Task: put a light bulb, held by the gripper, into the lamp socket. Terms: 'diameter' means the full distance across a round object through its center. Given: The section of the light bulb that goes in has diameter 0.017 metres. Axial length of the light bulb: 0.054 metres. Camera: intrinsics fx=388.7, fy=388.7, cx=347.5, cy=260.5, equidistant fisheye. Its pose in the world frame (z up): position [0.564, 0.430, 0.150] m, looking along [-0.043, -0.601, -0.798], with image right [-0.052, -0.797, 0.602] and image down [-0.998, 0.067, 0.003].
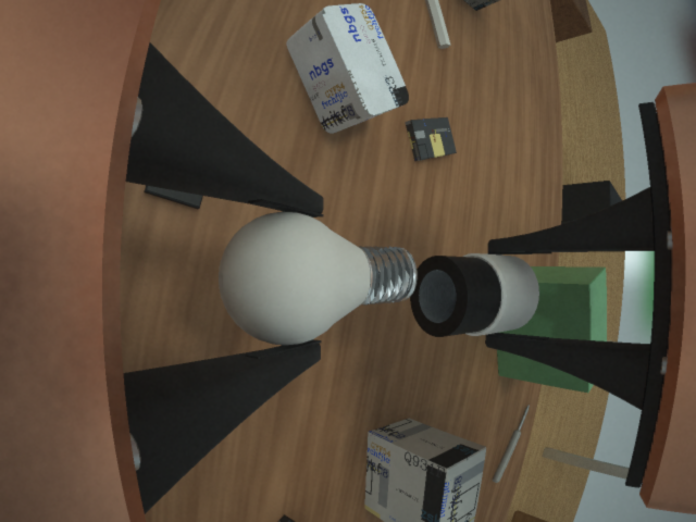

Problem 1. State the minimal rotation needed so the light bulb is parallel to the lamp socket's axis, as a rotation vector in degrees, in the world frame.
[0, 0, -2]
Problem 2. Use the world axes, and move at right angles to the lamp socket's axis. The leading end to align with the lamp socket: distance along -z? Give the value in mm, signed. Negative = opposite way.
0.5
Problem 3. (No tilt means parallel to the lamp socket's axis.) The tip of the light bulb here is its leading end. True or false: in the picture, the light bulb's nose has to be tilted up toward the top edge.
False
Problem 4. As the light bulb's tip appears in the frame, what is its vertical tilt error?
Tip tilted up
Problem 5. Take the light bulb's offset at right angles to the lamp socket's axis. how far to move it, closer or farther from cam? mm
farther, 0.9 mm
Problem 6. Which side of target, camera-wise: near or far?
Near.
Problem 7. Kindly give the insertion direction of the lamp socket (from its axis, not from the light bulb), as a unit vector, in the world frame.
[-0.10, -0.99, 0.09]
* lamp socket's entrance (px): [436, 296]
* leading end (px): [400, 274]
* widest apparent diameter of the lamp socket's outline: 53 px
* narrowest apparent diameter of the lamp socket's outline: 37 px
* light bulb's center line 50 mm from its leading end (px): [236, 279]
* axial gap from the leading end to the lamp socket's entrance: 16.4 mm
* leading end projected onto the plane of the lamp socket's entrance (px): [438, 274]
